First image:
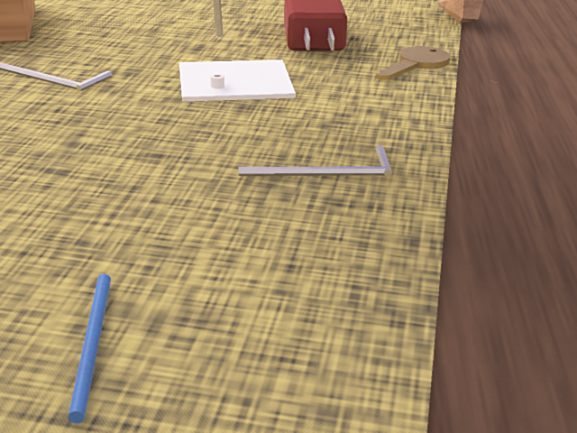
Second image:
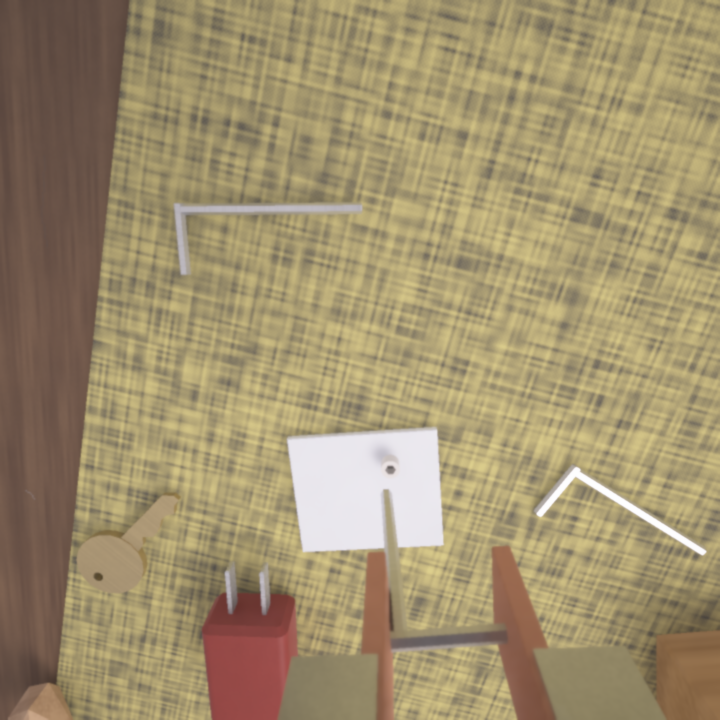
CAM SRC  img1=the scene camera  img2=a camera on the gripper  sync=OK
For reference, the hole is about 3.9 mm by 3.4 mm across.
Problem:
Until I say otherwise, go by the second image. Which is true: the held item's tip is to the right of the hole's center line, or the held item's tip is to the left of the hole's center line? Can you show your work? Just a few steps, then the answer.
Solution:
Tip at (386, 493), hole at (390, 470)
Gap along the axis ≈ 20.2 mm
Pushed straight in, it lands at (386, 462)
Its miss has a component of 4.0 px to the left
Scale that way ≈ 2.88 px/mm
Offset = 4.0 / 2.88 = 1.4 mm
So: left
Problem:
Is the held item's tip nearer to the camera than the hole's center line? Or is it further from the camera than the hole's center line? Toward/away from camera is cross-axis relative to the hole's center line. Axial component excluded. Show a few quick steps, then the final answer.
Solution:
The second image: tip at (386, 493), hole at (390, 470)
The first image: tip at (219, 36), hole at (217, 75)
Let g be the gap along the axis, d the offset away from the second image's camera, and s the offset to the right in the second image
s ≈ -1.4 mm
In the second image it looks 7.0 mm out along the axis: 0.46 g + 0.89 d + 0.01 s = 7.0
In the first image it looks 18.0 mm out along the axis: 0.94 g + 0.35 d + 0.01 s = 18.0
Solving: g = 20.1 mm, d = -2.5 mm
So: nearer
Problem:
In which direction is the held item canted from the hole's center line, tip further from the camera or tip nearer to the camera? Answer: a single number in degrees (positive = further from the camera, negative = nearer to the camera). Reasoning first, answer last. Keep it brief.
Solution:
If it were straight, the held item would be seen about 30° from end-on
It's seen about 28° from end-on
Its tail end leans 30 - 28 = 2° nearer to the camera, so its tip points further from the camera
So: 2
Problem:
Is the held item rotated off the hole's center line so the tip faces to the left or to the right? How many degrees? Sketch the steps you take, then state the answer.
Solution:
Tip at (386, 493)
50 mm back along its center line: (396, 608)
If it were straight, that would be at (385, 616)
The difference has a component of 11.4 px to the right
At about 4.79 px/mm, that's 11.4 / 4.79 = 2.4 mm
Its tail end leans asin(2.4 / 50) = 3° that way, so its tip points to the left
So: left, 3°
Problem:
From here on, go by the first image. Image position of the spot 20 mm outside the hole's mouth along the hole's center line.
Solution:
(216, 35)
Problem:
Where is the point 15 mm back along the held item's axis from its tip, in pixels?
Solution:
(217, 4)
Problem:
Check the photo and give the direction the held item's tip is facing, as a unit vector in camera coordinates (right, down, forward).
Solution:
[0.02, 0.84, 0.54]
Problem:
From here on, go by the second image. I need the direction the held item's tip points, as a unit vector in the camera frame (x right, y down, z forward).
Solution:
[0.00, -0.22, 0.98]
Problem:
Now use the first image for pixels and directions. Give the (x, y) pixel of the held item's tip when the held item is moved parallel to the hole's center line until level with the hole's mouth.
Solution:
(220, 77)
